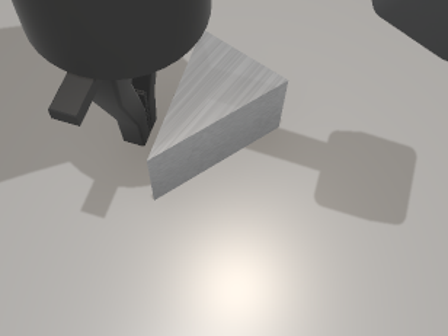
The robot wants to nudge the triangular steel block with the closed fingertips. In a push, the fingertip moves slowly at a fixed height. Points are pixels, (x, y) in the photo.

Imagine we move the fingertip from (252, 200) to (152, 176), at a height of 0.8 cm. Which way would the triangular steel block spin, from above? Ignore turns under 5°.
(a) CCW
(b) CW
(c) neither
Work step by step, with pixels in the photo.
In the photo, it goes mostly left.
The center of mass is at (213, 112). Projected to the push's height, it's at (213, 125).
The push's line passes below the center of mass.
Pushing left, below the center of mass, turns it clockwise.
Answer: b
